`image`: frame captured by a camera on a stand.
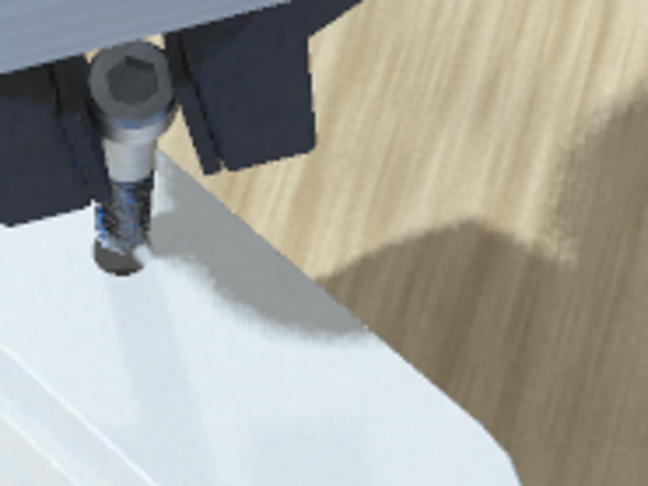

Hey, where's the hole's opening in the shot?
(122, 250)
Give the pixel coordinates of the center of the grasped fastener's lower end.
(122, 227)
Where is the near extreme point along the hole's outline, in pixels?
(123, 275)
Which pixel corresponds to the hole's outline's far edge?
(121, 226)
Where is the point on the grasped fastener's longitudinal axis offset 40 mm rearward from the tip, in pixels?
(131, 96)
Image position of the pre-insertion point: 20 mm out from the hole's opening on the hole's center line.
(117, 139)
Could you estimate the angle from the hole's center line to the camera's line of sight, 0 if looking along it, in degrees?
35.3 degrees
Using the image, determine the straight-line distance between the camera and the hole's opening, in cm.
36.8 cm
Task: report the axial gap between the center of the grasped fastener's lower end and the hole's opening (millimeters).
4 mm
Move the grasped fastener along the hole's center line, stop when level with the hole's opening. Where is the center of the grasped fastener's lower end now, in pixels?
(123, 249)
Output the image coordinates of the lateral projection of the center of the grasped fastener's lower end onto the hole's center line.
(121, 229)
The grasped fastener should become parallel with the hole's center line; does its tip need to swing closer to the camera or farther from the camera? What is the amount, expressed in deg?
closer, 17.3 degrees
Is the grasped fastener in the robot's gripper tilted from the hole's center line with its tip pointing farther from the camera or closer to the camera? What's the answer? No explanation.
farther
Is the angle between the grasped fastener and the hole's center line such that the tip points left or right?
left
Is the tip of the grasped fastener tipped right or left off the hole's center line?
left
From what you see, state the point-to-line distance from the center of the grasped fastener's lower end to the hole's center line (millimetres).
0 mm
